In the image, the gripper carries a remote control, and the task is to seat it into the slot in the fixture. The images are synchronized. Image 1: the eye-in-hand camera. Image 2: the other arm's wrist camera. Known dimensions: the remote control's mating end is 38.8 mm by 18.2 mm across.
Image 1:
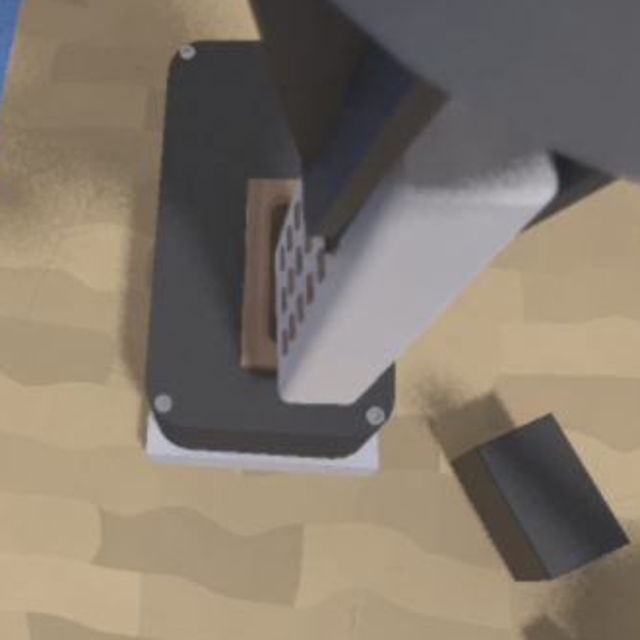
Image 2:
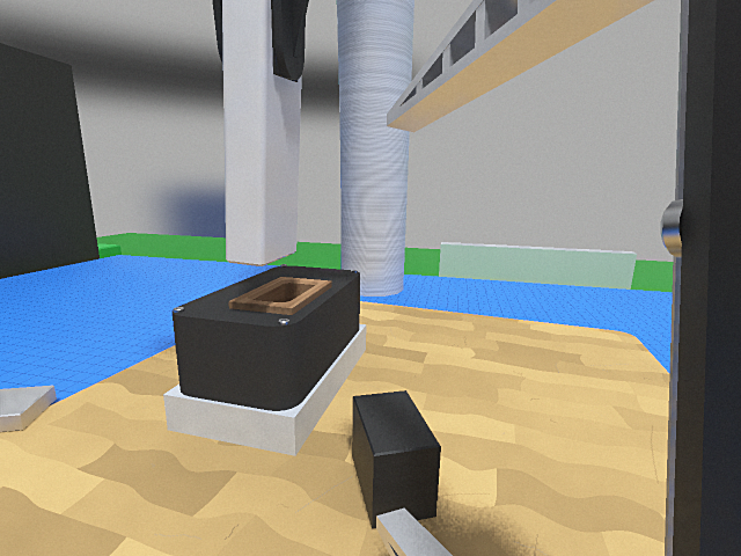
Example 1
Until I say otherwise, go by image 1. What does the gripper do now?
Swing the remote control's top 3.1 degrees left, pivoting on its tip. Roll it 2.6 degrees clockwise, as seen from its top. Shift the remote control 6 mm left and 20 mm farther from the camera. Then slide it straight in.
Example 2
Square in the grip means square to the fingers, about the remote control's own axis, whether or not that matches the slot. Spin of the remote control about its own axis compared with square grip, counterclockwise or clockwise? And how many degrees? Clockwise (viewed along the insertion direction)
0.0 degrees
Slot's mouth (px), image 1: (306, 270)
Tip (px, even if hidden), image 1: (315, 323)
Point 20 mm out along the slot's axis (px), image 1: (314, 242)
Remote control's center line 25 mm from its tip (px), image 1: (333, 289)
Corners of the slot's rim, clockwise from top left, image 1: (271, 200), (344, 202), (344, 345), (267, 341)
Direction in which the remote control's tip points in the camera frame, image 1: [0.03, 0.34, 0.94]
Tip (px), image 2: (264, 257)
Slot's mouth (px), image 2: (285, 289)
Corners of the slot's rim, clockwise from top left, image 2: (248, 298), (285, 279), (317, 282), (285, 302)
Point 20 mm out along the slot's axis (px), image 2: (284, 253)
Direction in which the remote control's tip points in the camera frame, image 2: [-0.08, 0.97, 0.24]
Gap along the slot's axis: 22 mm
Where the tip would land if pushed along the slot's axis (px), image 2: (266, 300)
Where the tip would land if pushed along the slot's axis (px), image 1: (306, 347)
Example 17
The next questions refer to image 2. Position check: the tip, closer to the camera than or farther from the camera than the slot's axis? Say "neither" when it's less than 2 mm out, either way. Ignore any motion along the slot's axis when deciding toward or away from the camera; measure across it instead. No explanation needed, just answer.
Closer
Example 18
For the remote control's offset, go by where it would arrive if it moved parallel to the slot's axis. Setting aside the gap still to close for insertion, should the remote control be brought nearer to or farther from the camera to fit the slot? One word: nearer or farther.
farther
